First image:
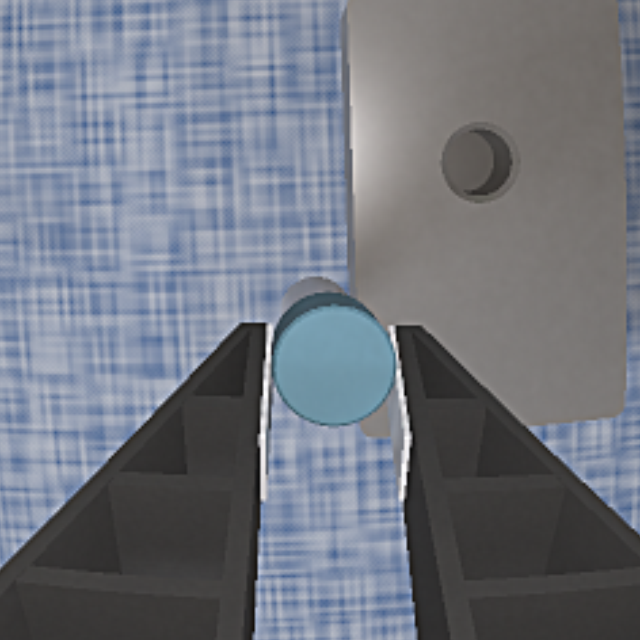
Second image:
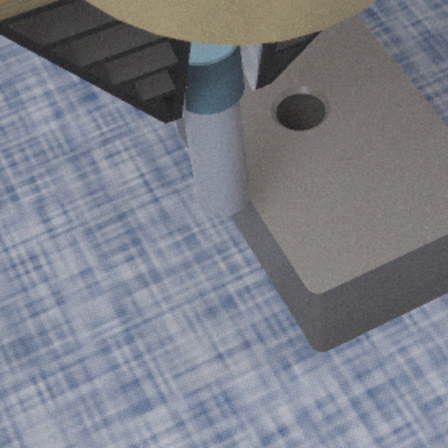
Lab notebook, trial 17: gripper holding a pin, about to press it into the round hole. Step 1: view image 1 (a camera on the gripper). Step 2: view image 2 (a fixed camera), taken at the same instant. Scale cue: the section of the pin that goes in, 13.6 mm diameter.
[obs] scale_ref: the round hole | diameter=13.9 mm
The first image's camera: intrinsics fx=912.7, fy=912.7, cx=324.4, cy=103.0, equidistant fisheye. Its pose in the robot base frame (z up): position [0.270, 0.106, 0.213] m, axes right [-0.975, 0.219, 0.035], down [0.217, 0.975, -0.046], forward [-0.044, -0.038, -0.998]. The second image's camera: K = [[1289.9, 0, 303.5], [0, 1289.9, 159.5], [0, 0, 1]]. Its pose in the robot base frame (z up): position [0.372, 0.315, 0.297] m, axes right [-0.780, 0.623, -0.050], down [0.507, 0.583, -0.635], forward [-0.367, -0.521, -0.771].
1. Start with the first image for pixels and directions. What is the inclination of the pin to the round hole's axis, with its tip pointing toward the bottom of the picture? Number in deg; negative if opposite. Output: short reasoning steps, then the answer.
Tip at [315, 311]
50 mm back along its center line: [333, 362]
If it were straight, that would be at [324, 377]
The difference has a component of 14.6 px toward the top of the picture
At about 7.05 px/mm, that's 14.6 / 7.05 = 2.1 mm
Its rear end leans asin(2.1 / 50) = 2° that way, so its tip points toward the bottom of the picture
=> 2
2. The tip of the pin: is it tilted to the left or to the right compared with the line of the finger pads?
Left
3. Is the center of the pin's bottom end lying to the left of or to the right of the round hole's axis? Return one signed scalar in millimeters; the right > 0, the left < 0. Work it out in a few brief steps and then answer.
Tip at [315, 311], round hole at [481, 162]
Gap along the axis ≈ 13.1 mm
Pushed straight in, it lands at [314, 300]
Its miss has a component of 167.1 px to the left
Scale that way ≈ 4.87 px/mm
Offset = 167.1 / 4.87 = 34.3 mm
=> -34.3
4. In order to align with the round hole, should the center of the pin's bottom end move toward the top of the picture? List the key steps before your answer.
Tip at [315, 311], round hole at [481, 162]
Gap along the axis ≈ 13.1 mm
Pushed straight in, it lands at [314, 300]
Its miss has a component of 136.5 px toward the bottom of the picture
Scale that way ≈ 4.87 px/mm
Offset = 136.5 / 4.87 = 28.0 mm
=> Yes
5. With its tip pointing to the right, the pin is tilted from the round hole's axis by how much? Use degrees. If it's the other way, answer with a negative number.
-1
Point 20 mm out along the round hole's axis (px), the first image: [503, 164]
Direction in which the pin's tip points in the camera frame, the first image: [-0.06, 0.09, 0.99]
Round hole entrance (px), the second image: [300, 108]
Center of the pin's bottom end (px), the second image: [224, 195]
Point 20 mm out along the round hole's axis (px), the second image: [296, 58]
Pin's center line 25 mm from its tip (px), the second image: [214, 127]
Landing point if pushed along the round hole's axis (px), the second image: [229, 226]
